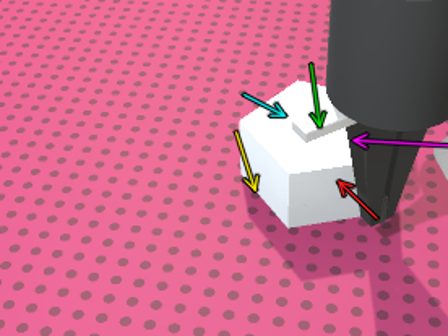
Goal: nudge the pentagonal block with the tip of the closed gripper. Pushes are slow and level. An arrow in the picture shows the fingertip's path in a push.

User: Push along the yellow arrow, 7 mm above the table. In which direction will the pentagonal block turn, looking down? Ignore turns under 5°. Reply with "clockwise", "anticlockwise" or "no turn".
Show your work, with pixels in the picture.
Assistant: The push goes from (236, 131) to (255, 190).
In the picture, it goes mostly down.
The center of mass is at (317, 152). Projected to the push's height, it's at (316, 168).
The push's line passes left of the center of mass.
Pushing down, left of the center of mass, turns it counterclockwise.
Answer: anticlockwise
